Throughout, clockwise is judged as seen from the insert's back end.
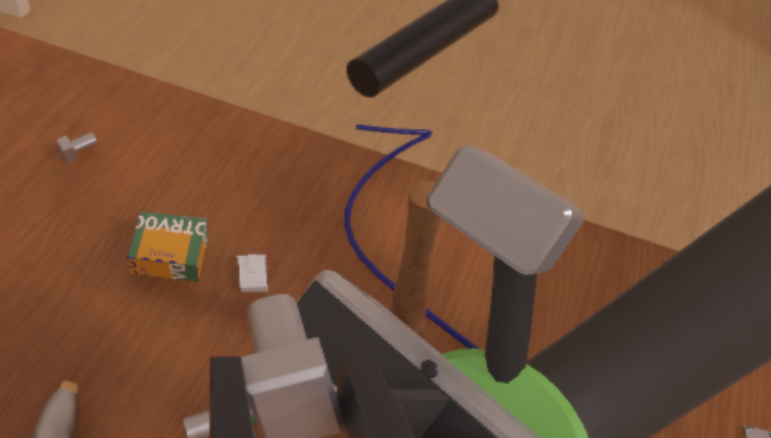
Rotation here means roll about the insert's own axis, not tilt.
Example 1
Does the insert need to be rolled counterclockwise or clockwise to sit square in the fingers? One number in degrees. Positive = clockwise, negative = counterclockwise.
18
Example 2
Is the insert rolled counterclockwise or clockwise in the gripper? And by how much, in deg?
Counterclockwise, 18 degrees
